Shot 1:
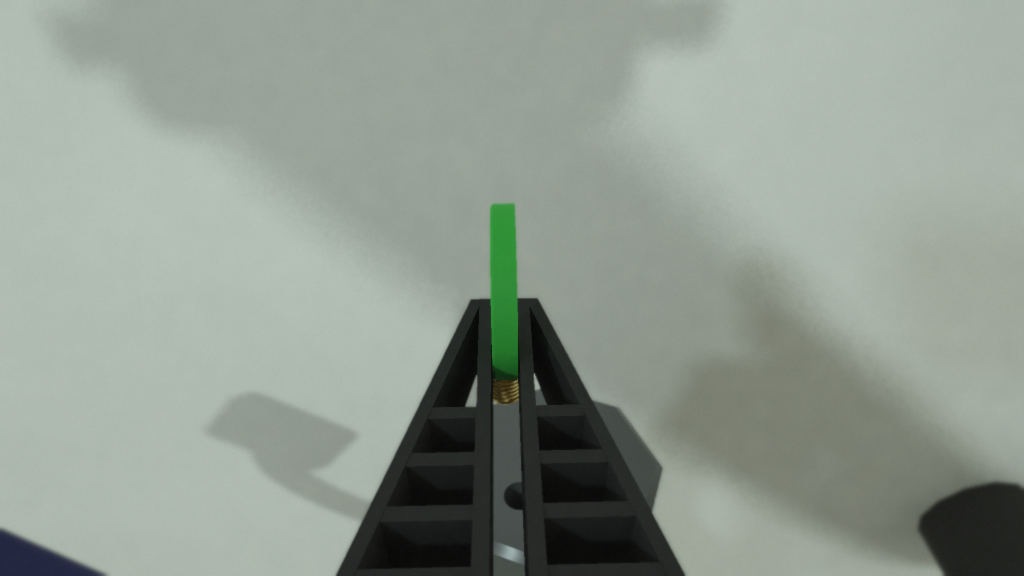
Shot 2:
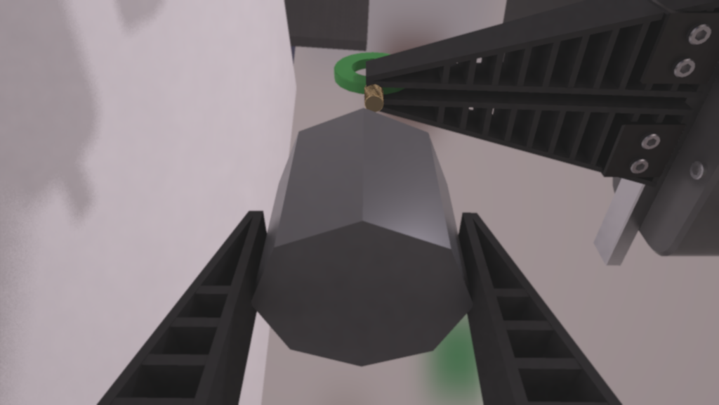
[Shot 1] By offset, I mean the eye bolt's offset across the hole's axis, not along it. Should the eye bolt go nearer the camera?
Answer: Yes
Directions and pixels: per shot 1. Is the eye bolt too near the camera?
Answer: No
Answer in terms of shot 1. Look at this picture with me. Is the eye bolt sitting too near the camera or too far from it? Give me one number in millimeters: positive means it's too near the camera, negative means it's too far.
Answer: -3 mm
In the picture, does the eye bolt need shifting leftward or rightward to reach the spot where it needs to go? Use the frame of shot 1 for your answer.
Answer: It needs shifting rightward.
